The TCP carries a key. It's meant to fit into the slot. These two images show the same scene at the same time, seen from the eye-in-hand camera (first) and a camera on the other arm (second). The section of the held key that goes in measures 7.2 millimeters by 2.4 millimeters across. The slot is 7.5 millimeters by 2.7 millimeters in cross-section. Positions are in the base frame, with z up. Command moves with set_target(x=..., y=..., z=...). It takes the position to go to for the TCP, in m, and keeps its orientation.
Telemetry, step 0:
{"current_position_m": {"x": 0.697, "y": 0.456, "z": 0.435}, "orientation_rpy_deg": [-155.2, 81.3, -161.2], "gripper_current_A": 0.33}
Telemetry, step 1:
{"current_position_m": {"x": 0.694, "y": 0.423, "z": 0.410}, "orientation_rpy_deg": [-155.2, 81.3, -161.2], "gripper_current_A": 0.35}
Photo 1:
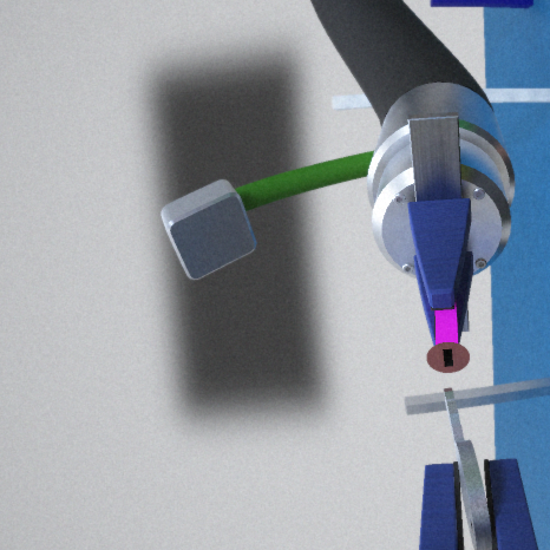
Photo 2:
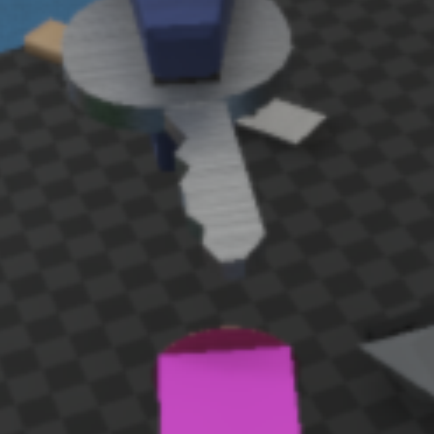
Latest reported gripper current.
0.35 A
